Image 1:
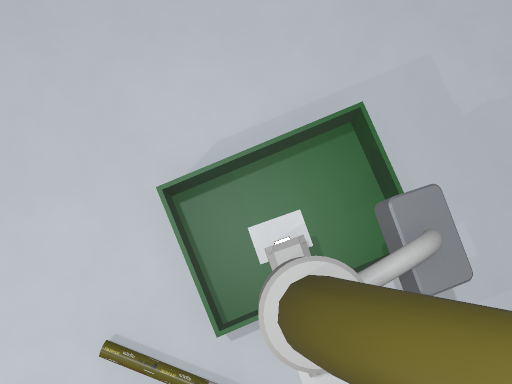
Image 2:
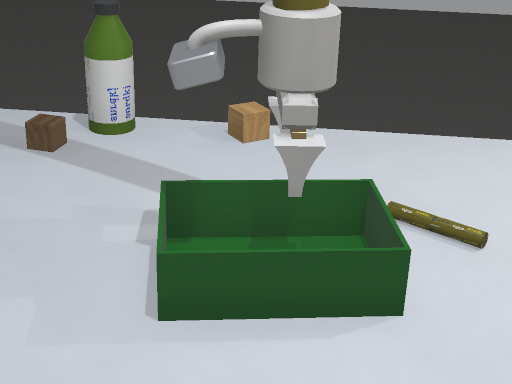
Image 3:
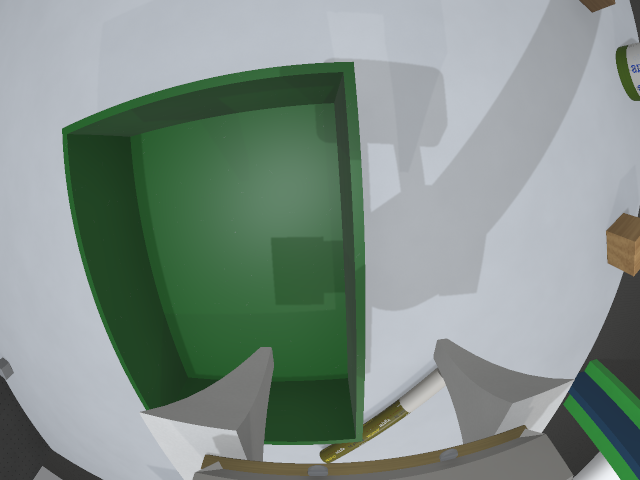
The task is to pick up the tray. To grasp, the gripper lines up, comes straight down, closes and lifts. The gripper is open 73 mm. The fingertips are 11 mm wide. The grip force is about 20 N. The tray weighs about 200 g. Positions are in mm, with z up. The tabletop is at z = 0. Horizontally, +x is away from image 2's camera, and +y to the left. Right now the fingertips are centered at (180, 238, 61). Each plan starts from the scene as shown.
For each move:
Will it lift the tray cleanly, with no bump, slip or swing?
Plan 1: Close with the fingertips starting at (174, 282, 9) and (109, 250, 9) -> No
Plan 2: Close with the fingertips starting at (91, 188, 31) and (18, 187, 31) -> Yes
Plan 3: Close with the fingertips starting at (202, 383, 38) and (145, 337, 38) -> Yes
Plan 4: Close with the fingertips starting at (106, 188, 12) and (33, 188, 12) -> Yes
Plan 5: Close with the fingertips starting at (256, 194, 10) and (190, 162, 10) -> No
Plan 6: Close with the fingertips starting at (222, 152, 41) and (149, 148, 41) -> No
